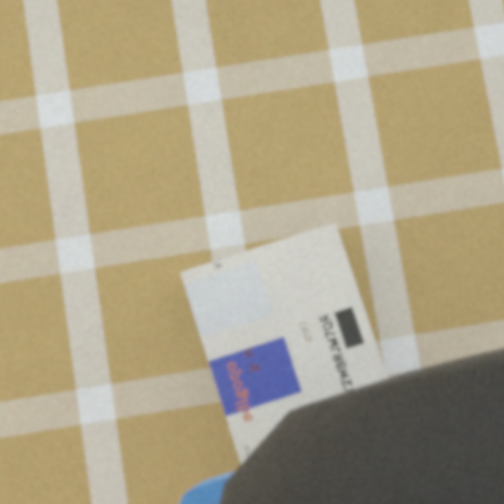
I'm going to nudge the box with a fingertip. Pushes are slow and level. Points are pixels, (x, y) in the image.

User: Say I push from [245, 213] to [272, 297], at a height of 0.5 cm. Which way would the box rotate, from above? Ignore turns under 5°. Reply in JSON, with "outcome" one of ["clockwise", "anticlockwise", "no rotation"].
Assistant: {"outcome": "no rotation"}
